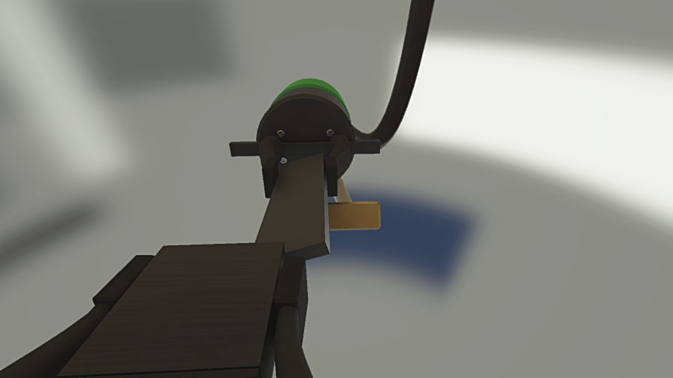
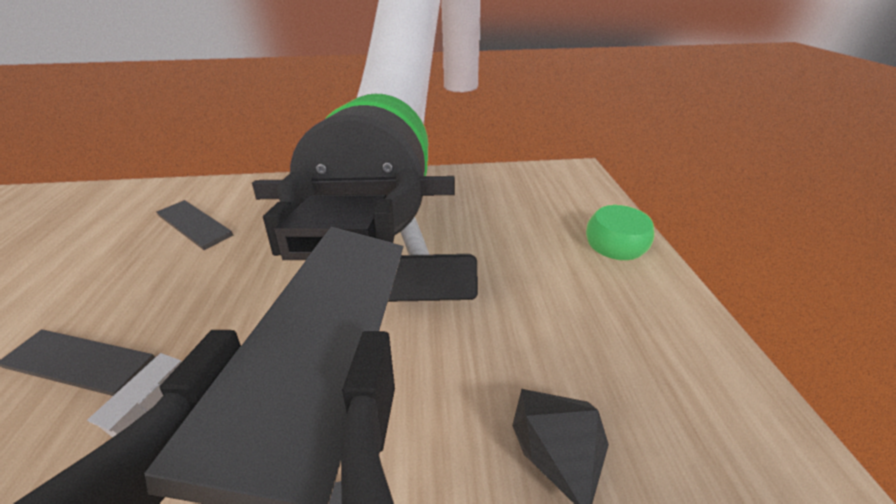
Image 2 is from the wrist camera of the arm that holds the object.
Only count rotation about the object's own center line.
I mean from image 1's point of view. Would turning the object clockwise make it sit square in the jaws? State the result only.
Yes
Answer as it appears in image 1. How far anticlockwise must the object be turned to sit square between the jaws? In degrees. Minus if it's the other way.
-17
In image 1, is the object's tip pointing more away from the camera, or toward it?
Toward
